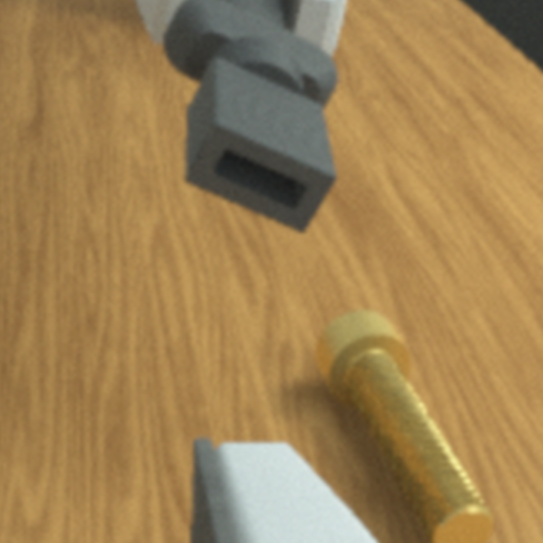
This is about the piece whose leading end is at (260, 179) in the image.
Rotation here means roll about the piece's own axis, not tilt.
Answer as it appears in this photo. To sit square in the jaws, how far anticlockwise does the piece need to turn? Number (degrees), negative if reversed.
16
